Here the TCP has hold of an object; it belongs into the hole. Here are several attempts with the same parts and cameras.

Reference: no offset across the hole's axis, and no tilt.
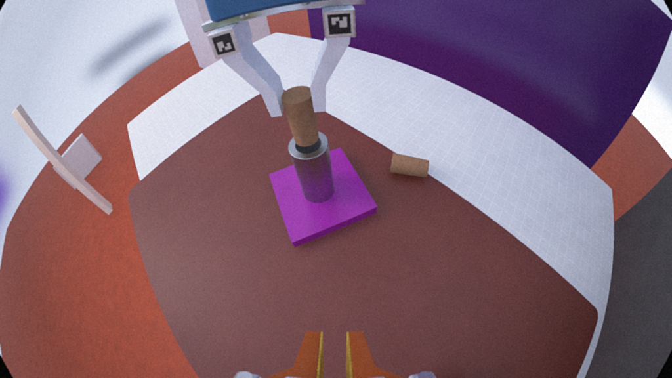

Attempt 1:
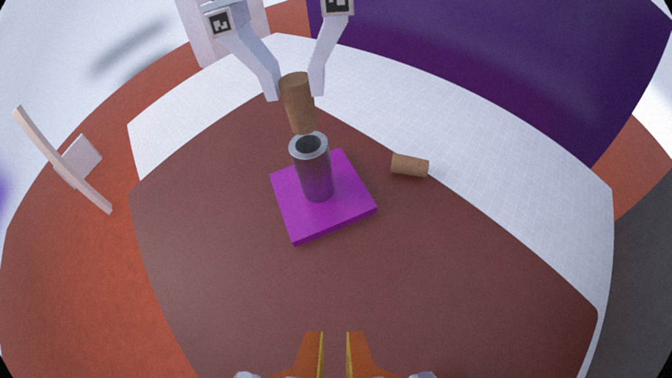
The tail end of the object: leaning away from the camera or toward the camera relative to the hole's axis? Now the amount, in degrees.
away, 2°

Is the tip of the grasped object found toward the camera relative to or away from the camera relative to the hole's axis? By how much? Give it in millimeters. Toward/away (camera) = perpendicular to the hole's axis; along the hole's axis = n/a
away, 0.1 mm

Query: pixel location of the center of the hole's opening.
(308, 143)

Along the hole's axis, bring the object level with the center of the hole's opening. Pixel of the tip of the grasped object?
(308, 143)

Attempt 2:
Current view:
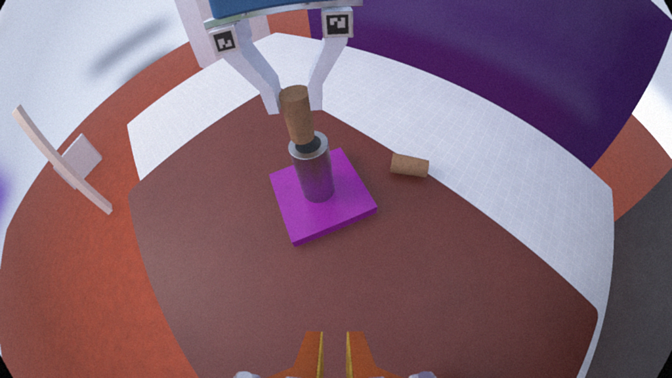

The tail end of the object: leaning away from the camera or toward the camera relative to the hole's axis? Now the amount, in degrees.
0°

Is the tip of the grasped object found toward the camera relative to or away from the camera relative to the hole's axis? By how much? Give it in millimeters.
away, 3.8 mm

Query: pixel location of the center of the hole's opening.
(308, 143)

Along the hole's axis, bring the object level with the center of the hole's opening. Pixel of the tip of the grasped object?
(303, 141)

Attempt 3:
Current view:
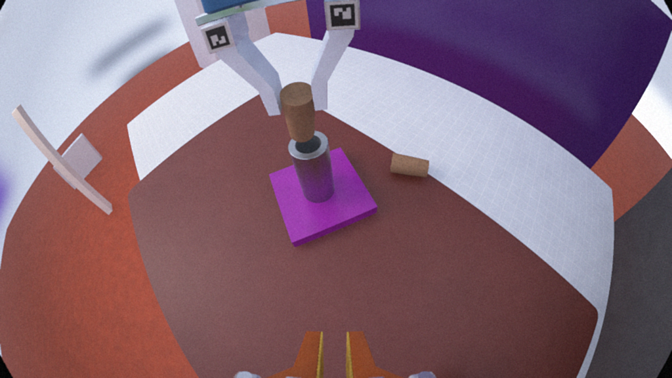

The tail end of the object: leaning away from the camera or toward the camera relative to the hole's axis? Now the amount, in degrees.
toward, 12°

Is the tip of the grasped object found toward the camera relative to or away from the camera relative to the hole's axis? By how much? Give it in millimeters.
toward, 0.2 mm

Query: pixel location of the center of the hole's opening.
(308, 143)

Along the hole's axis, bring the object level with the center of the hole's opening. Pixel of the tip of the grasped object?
(305, 144)

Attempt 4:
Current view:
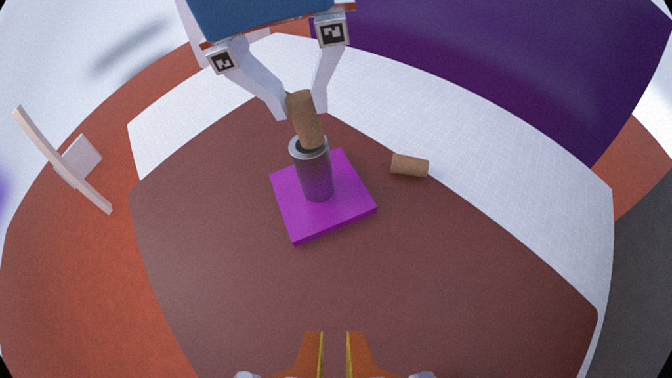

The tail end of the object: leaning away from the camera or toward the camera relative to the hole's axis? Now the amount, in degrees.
away, 10°

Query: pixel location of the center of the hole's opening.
(308, 143)

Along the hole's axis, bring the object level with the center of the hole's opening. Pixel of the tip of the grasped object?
(313, 143)

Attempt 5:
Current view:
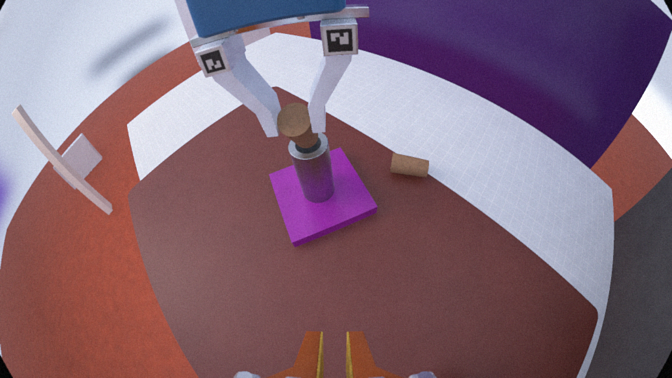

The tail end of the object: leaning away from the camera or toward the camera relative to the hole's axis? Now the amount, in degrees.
toward, 31°

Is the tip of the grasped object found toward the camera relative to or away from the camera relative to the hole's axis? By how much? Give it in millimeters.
0.0 mm

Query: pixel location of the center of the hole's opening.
(308, 143)

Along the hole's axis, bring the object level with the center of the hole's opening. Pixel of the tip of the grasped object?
(307, 143)

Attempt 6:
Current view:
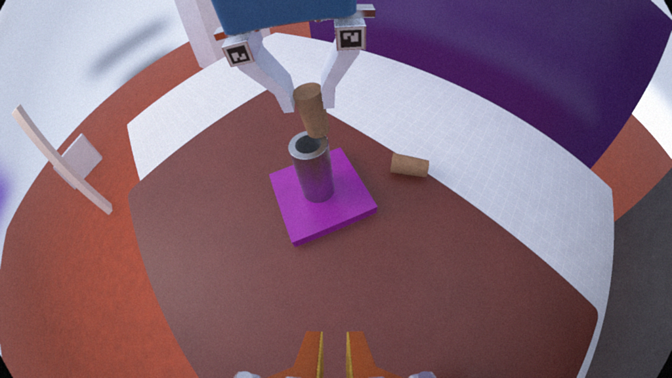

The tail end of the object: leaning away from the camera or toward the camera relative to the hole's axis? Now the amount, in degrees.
toward, 2°

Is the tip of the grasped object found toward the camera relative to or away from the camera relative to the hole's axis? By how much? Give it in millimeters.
away, 13.8 mm

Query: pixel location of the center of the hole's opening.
(308, 143)

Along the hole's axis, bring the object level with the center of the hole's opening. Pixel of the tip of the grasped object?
(318, 130)

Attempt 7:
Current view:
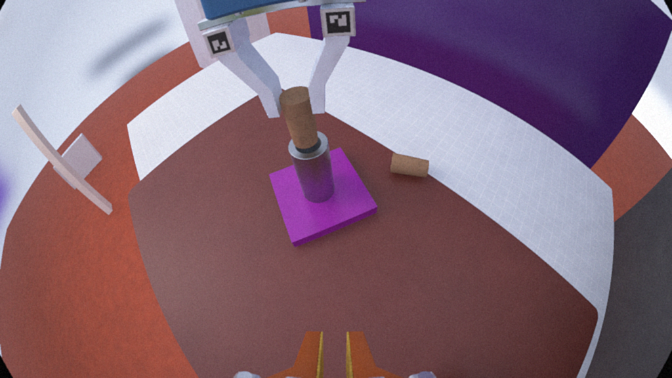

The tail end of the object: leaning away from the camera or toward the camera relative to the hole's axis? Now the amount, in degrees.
0°

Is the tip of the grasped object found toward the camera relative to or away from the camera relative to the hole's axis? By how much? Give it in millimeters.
toward, 4.8 mm

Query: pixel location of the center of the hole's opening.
(308, 143)

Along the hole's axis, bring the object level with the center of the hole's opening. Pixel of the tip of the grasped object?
(307, 147)
